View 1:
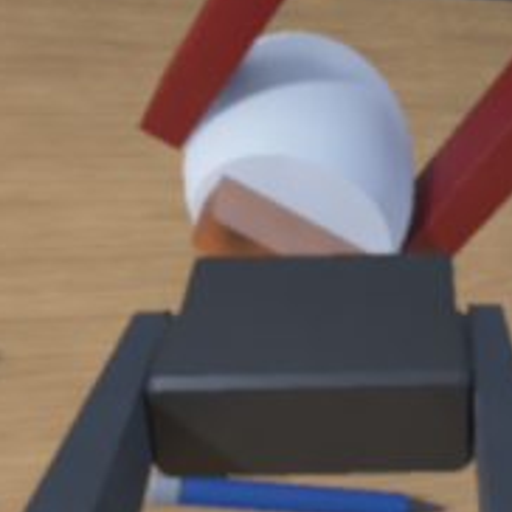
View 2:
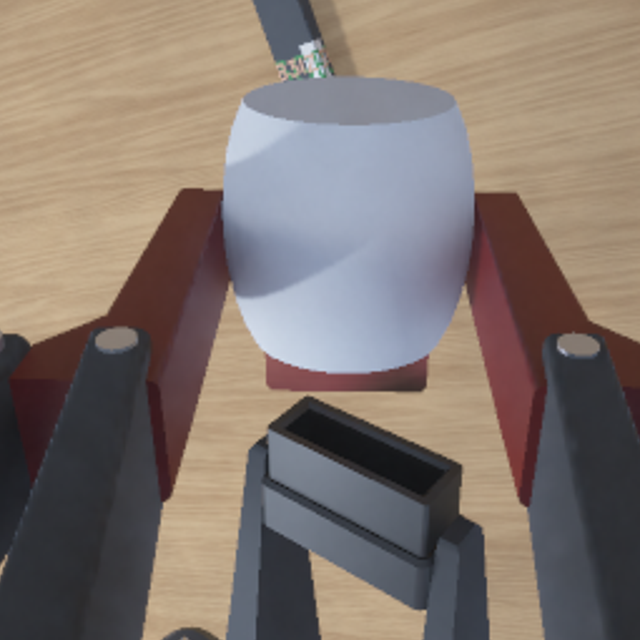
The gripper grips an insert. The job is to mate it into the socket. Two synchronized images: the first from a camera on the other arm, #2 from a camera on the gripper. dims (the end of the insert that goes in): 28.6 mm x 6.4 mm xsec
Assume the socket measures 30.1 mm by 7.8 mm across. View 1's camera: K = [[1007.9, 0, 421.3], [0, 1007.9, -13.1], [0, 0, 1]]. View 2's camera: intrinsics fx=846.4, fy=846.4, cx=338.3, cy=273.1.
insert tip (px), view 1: (285, 276)
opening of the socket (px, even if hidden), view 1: (325, 291)
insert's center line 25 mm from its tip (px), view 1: (300, 178)
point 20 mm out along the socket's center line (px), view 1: (334, 204)
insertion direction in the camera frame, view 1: [0.02, 0.40, -0.92]
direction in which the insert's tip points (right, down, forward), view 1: [0.02, 0.40, -0.92]
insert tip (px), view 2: (346, 381)
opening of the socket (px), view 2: (362, 445)
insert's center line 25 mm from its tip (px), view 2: (347, 259)
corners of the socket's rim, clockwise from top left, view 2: (283, 425), (309, 405), (446, 467), (422, 492)
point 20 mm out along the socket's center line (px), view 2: (364, 352)
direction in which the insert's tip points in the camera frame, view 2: [0.00, 0.88, 0.47]
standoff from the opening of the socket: 9 mm
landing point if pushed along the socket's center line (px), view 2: (346, 420)
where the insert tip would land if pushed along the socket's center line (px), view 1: (278, 317)
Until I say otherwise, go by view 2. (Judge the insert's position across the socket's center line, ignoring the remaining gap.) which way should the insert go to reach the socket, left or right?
right
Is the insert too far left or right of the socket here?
left
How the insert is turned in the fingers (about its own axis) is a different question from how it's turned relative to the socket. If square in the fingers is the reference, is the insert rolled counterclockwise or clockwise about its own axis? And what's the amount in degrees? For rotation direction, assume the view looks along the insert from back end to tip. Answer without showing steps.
0°
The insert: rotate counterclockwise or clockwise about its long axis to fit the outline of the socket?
clockwise
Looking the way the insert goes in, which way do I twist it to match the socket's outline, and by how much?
Clockwise, 35°
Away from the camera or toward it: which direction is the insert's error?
Away from the camera.
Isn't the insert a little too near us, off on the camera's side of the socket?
No
